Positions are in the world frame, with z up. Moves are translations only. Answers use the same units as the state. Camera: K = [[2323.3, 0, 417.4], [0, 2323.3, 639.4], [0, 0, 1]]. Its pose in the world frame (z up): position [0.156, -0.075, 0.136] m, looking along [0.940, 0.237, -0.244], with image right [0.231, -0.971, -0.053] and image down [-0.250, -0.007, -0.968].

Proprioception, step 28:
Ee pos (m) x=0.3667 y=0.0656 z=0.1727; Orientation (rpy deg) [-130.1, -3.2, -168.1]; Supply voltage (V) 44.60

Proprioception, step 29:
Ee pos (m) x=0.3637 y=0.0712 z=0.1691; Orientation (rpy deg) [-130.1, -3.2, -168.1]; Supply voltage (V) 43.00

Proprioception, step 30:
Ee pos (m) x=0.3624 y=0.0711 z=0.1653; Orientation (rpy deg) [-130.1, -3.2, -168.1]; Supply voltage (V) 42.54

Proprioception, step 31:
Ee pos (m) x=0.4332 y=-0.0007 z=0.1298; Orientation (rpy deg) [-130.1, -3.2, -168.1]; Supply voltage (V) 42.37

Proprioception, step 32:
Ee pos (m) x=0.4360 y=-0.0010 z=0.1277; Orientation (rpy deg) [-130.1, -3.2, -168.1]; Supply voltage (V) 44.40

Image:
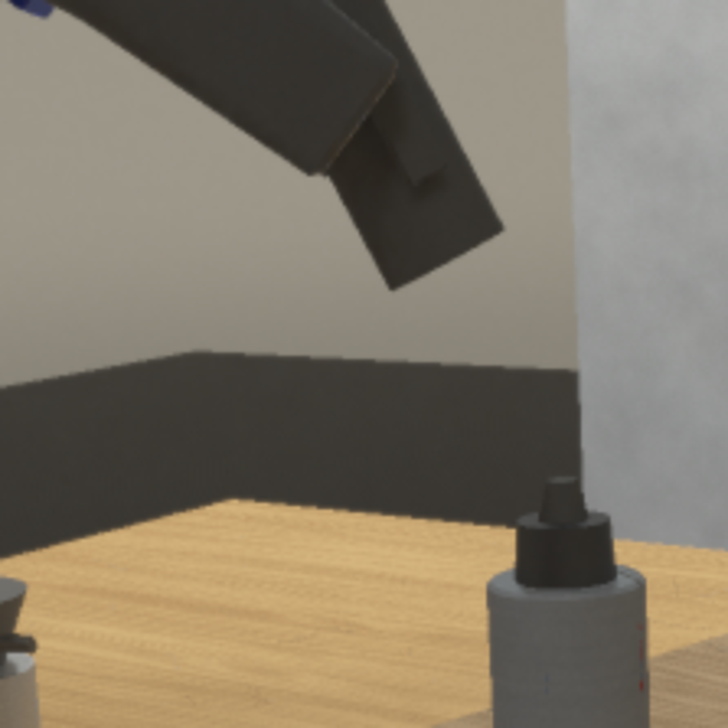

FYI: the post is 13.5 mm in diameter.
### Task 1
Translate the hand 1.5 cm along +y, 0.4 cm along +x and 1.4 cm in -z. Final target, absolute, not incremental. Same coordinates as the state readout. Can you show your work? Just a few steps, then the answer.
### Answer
Now at x=0.4360 y=-0.0010 z=0.1277
Move by x=0.0040 y=0.0150 z=-0.0140
x: 0.4360 + 0.0040 = 0.4400
y: -0.0010 + 0.0150 = 0.0140
z: 0.1277 - 0.0140 = 0.1137
Answer: x=0.4400 y=0.0140 z=0.1137
